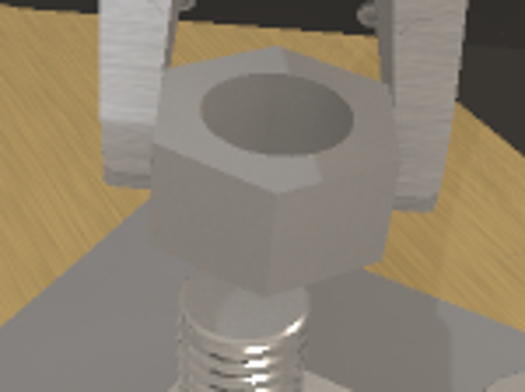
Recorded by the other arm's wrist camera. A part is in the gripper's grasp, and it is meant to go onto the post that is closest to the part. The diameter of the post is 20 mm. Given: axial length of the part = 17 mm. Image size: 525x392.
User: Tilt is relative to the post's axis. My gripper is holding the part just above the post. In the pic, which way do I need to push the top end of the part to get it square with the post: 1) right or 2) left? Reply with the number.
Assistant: 2

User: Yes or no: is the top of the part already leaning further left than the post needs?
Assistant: no

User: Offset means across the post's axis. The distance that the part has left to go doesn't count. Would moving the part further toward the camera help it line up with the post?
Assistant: Yes

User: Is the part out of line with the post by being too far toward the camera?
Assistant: No

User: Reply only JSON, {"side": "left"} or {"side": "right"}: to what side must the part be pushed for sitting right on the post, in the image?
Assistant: {"side": "left"}

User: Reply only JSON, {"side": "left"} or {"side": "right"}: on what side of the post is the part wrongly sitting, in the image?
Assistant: {"side": "right"}

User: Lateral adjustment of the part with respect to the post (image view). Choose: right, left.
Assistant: Left
